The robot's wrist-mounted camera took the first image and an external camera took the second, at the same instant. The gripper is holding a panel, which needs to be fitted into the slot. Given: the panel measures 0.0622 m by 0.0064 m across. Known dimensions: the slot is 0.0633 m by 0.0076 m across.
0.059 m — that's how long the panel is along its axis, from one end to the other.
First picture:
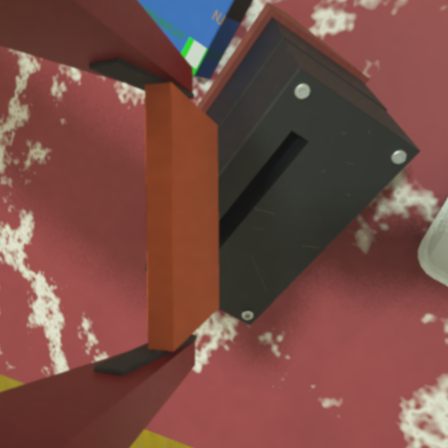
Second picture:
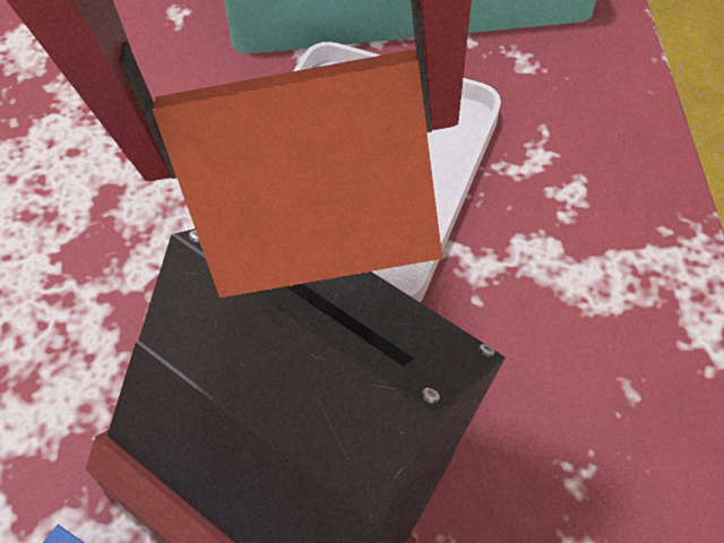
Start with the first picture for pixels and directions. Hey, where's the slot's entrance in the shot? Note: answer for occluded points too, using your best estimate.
(245, 202)

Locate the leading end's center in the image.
(209, 217)

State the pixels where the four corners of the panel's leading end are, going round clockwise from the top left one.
(199, 126), (217, 125), (219, 307), (201, 307)

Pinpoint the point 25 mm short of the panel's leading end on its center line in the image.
(192, 217)

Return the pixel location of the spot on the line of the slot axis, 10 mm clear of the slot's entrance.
(247, 216)

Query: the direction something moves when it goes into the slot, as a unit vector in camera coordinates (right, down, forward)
[0.05, -0.53, 0.84]

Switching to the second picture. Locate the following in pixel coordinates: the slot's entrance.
(323, 305)

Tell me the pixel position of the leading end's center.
(330, 271)

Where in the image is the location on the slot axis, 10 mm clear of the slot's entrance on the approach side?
(335, 277)

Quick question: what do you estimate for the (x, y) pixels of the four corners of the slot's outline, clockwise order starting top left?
(238, 255), (253, 250), (414, 358), (403, 366)

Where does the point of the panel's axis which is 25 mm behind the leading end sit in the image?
(312, 197)

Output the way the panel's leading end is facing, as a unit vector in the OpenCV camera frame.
[0.16, 0.76, 0.63]

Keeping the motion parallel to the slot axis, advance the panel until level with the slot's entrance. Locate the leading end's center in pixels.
(308, 324)

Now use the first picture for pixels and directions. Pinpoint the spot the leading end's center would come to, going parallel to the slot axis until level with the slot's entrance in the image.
(209, 192)

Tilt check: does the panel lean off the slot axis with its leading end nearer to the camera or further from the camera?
further

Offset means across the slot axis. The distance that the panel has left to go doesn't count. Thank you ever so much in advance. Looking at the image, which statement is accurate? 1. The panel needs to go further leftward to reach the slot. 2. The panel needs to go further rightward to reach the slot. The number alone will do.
2

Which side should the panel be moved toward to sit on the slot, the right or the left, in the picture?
right

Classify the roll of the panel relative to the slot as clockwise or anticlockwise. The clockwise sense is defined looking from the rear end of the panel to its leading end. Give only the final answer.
anticlockwise

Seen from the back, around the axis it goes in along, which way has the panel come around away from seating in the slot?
Counterclockwise

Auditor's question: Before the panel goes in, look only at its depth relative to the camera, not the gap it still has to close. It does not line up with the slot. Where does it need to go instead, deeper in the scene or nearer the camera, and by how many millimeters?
Deeper in the scene, 5.7 mm

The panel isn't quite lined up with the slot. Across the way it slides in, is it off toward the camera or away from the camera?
toward

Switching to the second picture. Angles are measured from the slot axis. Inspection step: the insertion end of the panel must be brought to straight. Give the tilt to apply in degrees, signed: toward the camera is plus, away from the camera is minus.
19°

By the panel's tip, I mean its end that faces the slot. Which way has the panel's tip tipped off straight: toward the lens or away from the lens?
Away from the lens, by 19°.
